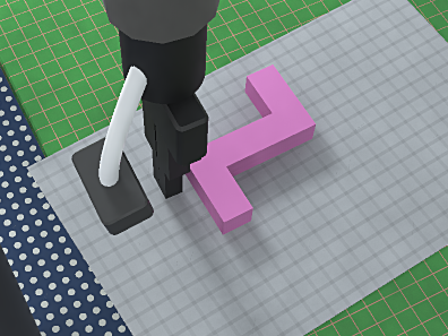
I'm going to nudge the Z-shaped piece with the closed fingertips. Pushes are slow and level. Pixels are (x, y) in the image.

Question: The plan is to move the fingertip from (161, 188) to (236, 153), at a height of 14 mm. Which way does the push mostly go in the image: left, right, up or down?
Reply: right

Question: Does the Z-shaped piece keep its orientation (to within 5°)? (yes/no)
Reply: yes
